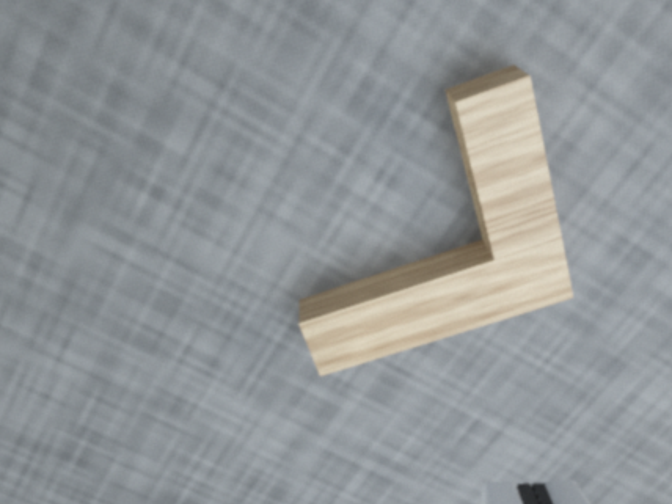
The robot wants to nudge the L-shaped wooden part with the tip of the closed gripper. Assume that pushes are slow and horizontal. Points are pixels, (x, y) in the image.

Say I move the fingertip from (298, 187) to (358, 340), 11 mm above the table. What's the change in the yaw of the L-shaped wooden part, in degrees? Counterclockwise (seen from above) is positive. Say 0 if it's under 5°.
24

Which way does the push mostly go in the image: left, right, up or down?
down
